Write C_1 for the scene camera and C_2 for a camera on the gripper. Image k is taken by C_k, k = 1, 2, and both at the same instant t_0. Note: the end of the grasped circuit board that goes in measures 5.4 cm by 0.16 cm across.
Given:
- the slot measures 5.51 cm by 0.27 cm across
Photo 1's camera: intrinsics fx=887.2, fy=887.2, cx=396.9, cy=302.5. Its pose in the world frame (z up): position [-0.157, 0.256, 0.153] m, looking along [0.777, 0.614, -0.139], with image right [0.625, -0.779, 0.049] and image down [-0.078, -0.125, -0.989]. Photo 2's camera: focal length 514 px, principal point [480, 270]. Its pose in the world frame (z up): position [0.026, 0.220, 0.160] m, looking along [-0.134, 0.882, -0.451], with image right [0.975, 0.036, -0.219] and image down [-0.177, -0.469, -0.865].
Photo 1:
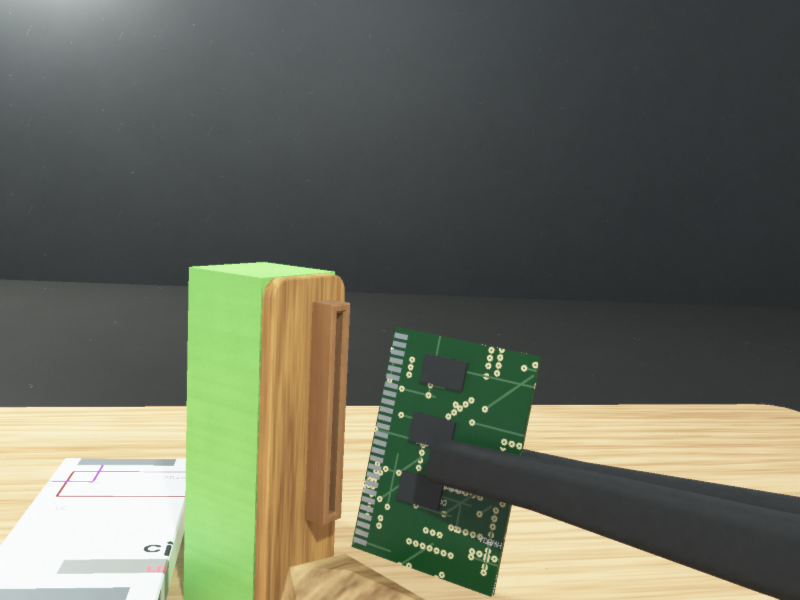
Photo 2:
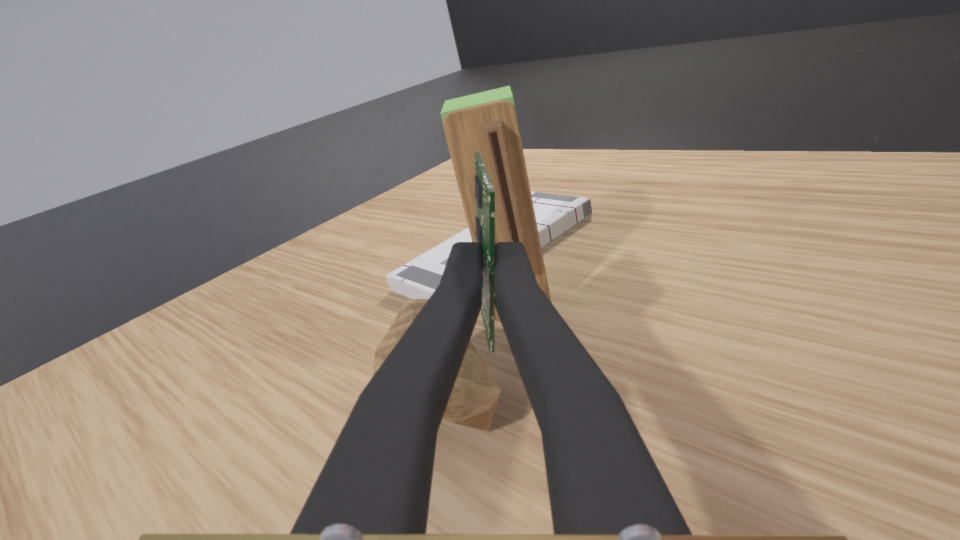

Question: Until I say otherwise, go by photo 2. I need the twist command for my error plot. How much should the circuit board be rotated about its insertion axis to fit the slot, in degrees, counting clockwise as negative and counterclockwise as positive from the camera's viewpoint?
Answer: 12°
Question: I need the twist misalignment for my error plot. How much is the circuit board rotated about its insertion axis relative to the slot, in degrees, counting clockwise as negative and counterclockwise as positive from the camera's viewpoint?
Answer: -12°
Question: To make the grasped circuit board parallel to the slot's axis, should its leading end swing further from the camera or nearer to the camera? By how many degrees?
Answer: further, 2°
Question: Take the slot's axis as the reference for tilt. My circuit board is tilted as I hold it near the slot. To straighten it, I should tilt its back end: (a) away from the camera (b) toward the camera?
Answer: b
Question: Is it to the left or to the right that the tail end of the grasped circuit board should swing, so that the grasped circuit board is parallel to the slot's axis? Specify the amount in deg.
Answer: left, 7°
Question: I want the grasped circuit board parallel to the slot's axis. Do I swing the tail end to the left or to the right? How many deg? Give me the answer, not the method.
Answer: left, 7°
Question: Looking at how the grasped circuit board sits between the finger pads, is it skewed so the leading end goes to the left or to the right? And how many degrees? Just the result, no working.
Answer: left, 7°
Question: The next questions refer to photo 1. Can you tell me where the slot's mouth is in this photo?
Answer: [337, 415]
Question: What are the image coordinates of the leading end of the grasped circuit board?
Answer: [374, 436]
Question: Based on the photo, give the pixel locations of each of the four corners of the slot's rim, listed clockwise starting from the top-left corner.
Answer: [338, 313], [344, 312], [336, 512], [330, 515]
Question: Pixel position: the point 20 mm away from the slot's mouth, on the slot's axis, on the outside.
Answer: [397, 430]
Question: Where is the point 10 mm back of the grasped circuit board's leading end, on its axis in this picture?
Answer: [410, 446]
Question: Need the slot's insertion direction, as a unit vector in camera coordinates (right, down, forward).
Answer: [-0.80, -0.12, 0.59]
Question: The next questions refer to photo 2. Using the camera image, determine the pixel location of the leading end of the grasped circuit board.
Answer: [477, 226]
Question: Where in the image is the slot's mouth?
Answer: [507, 202]
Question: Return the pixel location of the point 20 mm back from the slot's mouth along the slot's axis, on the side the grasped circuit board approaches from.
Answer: [510, 221]
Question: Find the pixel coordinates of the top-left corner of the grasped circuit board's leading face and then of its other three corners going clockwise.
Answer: [474, 154], [479, 154], [480, 289], [476, 290]
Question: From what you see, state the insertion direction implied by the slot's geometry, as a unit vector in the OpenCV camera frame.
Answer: [0.01, -0.46, 0.89]
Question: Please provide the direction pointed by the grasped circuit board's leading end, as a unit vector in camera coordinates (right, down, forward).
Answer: [-0.12, -0.48, 0.87]
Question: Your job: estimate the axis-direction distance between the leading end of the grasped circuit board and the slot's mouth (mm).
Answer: 21.7 mm
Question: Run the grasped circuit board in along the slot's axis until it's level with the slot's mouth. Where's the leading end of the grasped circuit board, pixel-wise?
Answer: [478, 205]
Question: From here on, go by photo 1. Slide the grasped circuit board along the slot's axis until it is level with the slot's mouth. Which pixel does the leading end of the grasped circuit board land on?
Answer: [308, 418]
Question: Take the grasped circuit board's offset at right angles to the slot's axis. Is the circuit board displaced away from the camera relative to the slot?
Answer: No
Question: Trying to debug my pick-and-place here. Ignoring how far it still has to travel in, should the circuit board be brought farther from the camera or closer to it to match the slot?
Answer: Farther
